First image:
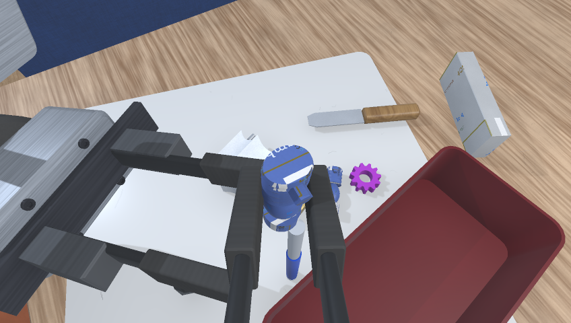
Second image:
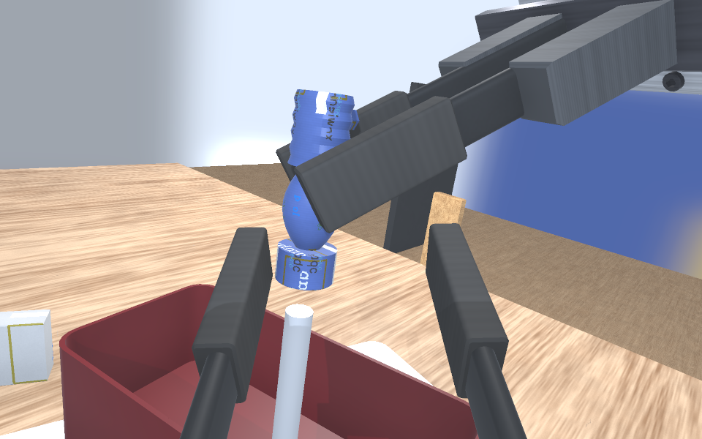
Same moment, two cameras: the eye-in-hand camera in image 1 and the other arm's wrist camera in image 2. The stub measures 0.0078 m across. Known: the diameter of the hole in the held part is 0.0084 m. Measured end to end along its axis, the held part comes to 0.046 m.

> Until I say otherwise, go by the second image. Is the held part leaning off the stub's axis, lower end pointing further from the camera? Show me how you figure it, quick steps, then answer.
If it were straight, the held part would be seen about 65° from end-on
It's seen about 68° from end-on
Its top leans 68 - 65 = 3° further from the camera, so its lower end points nearer to the camera
=> no
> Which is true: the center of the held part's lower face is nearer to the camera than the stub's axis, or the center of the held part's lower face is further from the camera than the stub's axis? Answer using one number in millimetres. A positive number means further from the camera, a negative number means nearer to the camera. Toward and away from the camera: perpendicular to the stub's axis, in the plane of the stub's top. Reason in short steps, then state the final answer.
The second image: lower end at [304, 279], stub at [299, 310]
The first image: lower end at [281, 214], stub at [296, 226]
Let g be the gap along the axis, d the offset away from the second image's camera, and s the offset to the right in the second image
s ≈ 0.3 mm
In the second image it looks 8.0 mm out along the axis: 0.88 g + 0.48 d = 8.0
In the first image it looks -6.8 mm across the axis (right is positive): 0.99 d - 0.15 s = -6.8
Solving: g = 12.8 mm, d = -6.8 mm
=> -6.8
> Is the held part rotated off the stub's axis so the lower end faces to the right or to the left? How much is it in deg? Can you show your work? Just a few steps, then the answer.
Lower end at [304, 279]
30 mm back along its center line: [317, 162]
If it were straight, that would be at [317, 163]
The difference has a component of 0.5 px to the left
At about 4.2 px/mm, that's 0.5 / 4.2 = 0.1 mm
Its top leans asin(0.1 / 30) = 0° that way
=> 0 degrees
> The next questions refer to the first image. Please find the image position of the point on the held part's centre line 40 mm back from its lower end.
[286, 173]
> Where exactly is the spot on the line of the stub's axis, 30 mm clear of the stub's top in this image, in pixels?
[298, 203]
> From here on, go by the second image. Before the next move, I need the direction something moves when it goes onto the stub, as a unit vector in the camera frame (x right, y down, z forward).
[-0.14, 0.95, 0.29]
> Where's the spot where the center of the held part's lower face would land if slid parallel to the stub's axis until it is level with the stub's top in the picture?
[299, 323]
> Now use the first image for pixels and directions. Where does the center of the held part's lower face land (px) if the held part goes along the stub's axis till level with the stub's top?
[281, 223]
